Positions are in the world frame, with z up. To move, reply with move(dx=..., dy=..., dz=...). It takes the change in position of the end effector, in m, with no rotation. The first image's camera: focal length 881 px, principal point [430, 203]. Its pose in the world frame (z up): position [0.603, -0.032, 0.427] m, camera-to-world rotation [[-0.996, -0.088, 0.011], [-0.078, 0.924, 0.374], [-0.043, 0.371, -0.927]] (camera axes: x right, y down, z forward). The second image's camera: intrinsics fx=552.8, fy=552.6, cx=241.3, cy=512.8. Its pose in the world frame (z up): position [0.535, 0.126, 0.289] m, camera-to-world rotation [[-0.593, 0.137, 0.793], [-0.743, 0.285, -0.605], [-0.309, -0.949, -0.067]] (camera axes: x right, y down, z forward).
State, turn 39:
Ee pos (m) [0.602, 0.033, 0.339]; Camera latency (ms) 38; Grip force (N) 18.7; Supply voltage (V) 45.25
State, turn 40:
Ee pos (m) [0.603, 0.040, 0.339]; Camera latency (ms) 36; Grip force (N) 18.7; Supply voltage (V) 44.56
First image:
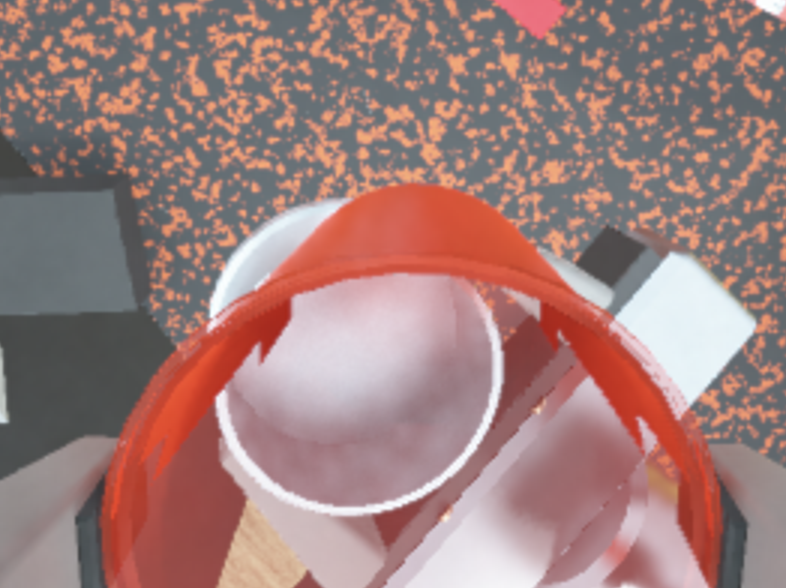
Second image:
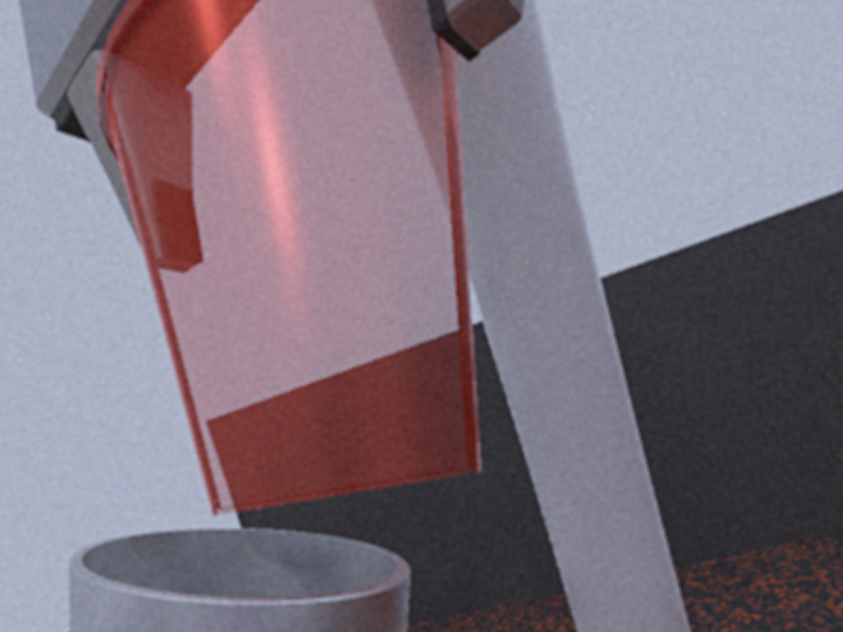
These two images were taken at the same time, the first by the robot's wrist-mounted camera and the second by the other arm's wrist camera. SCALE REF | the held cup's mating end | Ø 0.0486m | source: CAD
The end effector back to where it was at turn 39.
move(dx=-0.001, dy=-0.007, dz=0.000)
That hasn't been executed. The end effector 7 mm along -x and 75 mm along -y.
move(dx=-0.007, dy=-0.075, dz=0.000)
